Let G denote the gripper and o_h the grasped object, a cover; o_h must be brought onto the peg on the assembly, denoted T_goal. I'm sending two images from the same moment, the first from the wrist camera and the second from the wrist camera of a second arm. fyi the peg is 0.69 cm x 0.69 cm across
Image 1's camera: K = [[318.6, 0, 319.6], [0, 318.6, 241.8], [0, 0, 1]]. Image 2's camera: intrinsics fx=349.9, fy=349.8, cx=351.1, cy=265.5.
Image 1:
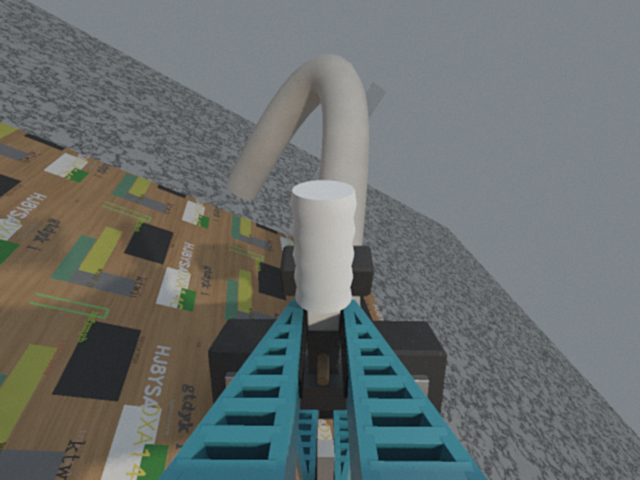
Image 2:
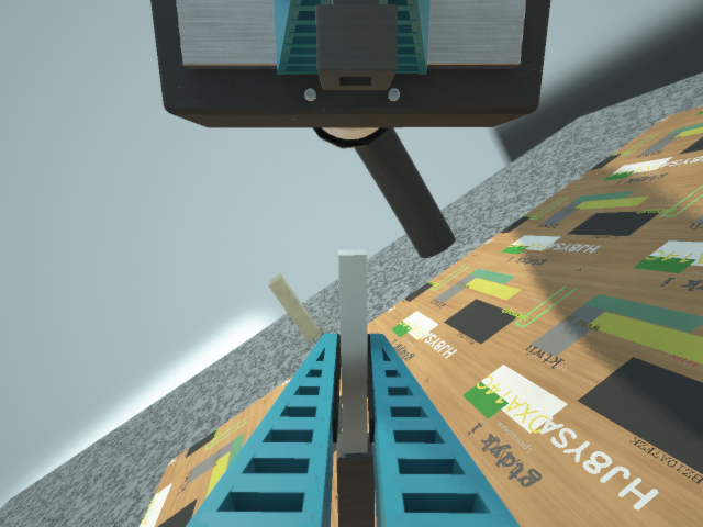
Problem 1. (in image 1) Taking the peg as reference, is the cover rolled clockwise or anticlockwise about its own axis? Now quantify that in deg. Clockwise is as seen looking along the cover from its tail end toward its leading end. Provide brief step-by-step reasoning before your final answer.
Across its leading end, its midline runs from [300, 388] to [346, 388]
Matched to the peg, that would run from [300, 389] to [346, 388]
So it's rolled about 2° clockwise
=> 2 degrees clockwise
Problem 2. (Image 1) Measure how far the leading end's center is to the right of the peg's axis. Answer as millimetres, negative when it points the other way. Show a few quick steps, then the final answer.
Leading end at [323, 388], peg at [325, 448]
Gap along the axis ≈ 39.7 mm
Pushed straight on, it lands at [322, 450]
Its miss has a component of 3.3 px to the left
Scale that way ≈ 2.39 px/mm
Offset = 3.3 / 2.39 = 1.4 mm
=> -1.4
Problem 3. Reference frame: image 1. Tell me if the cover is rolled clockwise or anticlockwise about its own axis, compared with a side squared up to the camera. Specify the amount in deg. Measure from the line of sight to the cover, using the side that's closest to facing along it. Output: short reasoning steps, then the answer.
Across its leading end, its midline runs from [300, 388] to [346, 388]
Square to the camera, that would run from [300, 388] to [346, 388]
So it's rolled about 0°
=> 0 degrees
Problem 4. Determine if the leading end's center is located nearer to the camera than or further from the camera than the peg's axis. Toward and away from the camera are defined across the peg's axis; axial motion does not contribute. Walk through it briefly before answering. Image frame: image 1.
Image 1: leading end at [323, 388], peg at [325, 448]
Image 2: leading end at [356, 81], peg at [352, 252]
Let g be the gap along the axis, d the offset away from image 1's camera, and s the offset to the right in image 1
s ≈ -1.4 mm
In image 1 it looks 17.8 mm out along the axis: 0.47 g + 0.88 d + 0.01 s = 17.8
In image 2 it looks 39.1 mm out along the axis: 0.98 g - 0.2 d = 39.1
Solving: g = 39.7 mm, d = -1.0 mm
=> Nearer
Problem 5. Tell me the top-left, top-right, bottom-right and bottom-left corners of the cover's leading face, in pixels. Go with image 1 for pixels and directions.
[301, 369], [345, 369], [348, 411], [298, 410]
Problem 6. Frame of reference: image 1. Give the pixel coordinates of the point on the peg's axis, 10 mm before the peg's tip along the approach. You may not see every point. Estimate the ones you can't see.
[326, 434]
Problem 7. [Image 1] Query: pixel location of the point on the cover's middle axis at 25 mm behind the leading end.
[323, 337]
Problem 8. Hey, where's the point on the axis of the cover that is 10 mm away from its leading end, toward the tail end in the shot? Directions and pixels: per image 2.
[355, 32]
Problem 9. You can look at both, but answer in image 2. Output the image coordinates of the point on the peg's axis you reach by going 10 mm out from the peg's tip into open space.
[351, 212]
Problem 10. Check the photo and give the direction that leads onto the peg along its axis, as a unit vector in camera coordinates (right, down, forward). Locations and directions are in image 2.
[0.01, 0.97, 0.24]
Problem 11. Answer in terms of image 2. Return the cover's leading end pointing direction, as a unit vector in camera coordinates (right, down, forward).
[0.00, 0.97, 0.24]
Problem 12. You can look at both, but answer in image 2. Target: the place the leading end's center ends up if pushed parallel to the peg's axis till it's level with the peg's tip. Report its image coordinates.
[357, 251]
